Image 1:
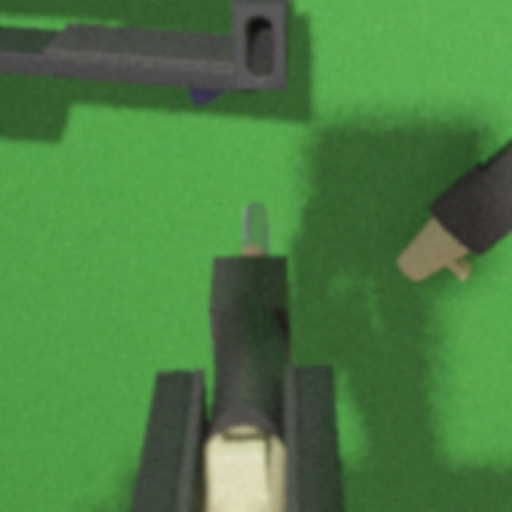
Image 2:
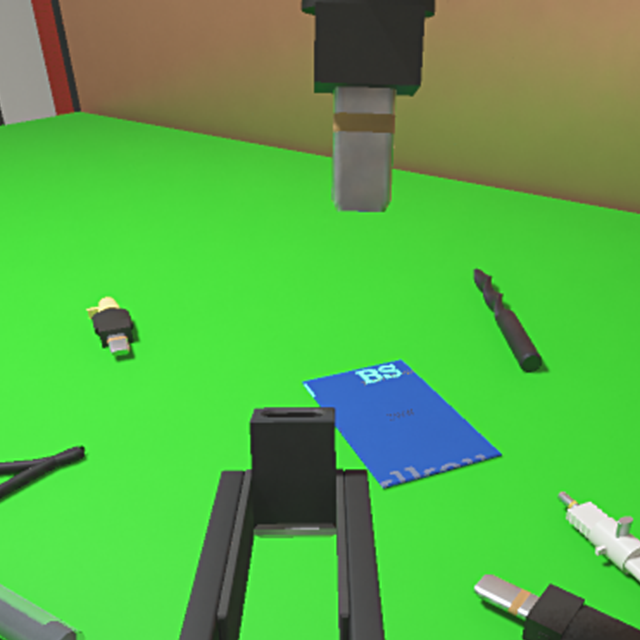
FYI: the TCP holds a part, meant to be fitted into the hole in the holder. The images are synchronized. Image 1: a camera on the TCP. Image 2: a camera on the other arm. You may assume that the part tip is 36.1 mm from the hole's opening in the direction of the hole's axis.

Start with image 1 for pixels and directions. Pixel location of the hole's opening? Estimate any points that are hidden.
(259, 48)
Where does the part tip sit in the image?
(257, 224)
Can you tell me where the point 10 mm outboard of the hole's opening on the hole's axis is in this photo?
(256, 74)
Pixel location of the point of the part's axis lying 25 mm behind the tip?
(252, 330)
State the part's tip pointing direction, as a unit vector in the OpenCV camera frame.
[-0.02, -0.62, 0.79]
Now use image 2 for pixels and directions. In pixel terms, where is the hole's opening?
(293, 413)
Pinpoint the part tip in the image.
(360, 211)
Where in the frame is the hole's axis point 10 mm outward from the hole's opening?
(292, 360)
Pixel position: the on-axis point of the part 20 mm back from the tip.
(365, 86)
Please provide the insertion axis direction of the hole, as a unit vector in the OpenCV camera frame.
[0.01, 0.96, 0.29]
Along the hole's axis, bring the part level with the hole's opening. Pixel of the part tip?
(359, 411)
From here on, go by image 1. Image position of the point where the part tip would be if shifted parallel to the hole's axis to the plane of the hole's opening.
(266, 114)
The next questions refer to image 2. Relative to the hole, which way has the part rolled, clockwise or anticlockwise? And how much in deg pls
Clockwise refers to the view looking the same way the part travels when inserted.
1° anticlockwise
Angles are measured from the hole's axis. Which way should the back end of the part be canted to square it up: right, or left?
It should be canted left.
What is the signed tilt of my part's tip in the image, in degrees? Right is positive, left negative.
-2°
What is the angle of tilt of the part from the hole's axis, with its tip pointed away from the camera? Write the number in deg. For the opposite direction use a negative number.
-1
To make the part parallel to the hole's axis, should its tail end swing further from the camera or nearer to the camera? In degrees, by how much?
1° nearer
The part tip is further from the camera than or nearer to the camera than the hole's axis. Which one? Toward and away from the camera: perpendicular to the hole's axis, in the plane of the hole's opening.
further
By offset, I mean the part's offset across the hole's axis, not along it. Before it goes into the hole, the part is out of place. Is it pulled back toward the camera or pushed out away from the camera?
Pushed out
